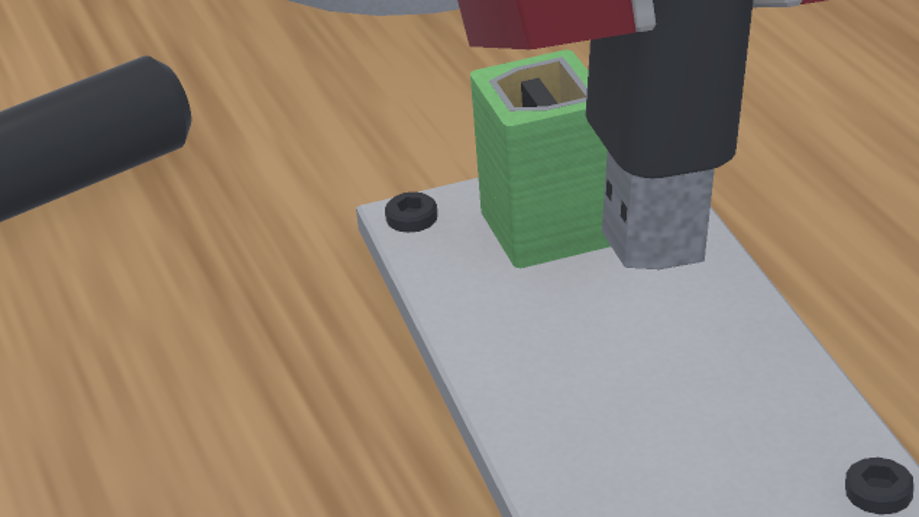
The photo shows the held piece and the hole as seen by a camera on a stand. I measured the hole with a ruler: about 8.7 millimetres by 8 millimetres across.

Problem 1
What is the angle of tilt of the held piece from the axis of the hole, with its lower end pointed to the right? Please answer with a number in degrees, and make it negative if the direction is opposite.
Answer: -5
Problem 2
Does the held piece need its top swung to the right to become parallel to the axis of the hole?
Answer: no
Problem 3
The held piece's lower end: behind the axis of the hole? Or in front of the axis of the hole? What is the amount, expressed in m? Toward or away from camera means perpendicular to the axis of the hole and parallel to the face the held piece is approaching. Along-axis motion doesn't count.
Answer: 0.0394 m in front
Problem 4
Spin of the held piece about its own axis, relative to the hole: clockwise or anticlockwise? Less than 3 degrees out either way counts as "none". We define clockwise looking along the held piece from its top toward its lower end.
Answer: none
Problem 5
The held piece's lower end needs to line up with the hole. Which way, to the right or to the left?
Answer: left
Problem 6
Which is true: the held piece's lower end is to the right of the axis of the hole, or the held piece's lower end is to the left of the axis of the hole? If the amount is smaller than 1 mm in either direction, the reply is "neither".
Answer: right
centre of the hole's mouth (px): x=539, y=86
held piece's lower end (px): x=649, y=244
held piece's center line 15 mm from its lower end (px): x=661, y=108
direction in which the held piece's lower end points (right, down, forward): [0.03, 0.84, 0.54]
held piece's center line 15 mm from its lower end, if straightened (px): x=645, y=106
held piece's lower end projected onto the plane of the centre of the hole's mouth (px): x=651, y=297
